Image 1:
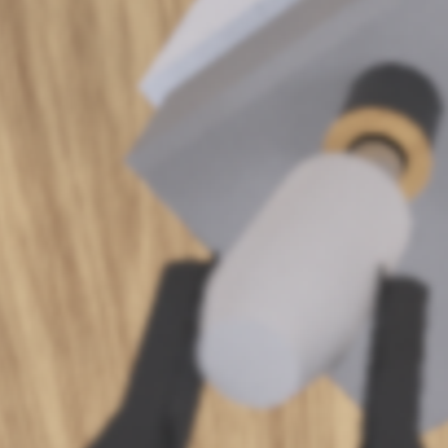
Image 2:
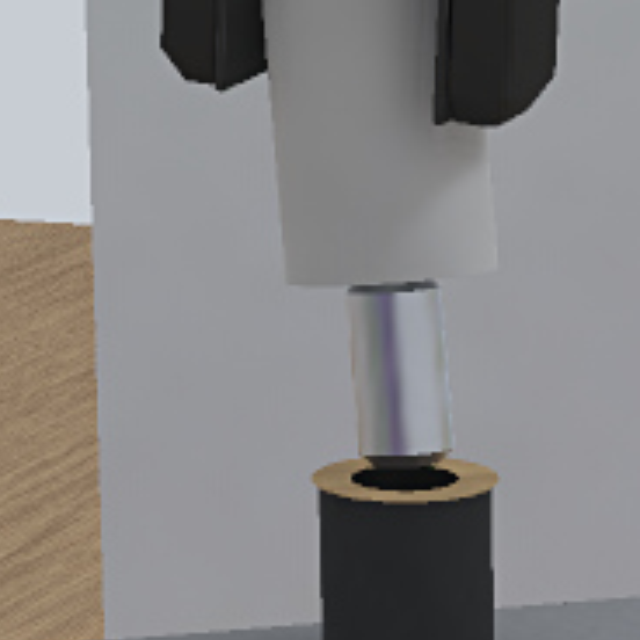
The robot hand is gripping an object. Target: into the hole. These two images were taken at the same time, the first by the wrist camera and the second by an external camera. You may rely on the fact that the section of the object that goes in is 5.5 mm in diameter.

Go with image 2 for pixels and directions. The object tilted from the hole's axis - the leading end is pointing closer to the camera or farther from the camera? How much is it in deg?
7° closer
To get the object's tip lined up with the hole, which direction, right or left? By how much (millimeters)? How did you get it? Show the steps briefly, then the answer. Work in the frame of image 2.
Leading end at (407, 463), hole at (404, 478)
Gap along the axis ≈ 0.9 mm
Pushed straight in, it lands at (407, 479)
Its miss has a component of 2.9 px right
Scale that way ≈ 17.46 px/mm
Offset = 2.9 / 17.46 = 0.2 mm
Answer: 0.2 mm left
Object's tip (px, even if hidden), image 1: (377, 165)
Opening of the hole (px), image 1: (376, 159)
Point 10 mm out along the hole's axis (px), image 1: (358, 214)
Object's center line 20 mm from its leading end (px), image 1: (313, 264)
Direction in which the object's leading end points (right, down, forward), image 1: [0.23, -0.50, 0.84]
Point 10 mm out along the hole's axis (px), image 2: (401, 310)
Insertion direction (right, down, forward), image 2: [0.04, 0.99, 0.14]
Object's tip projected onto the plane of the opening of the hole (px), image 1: (378, 160)
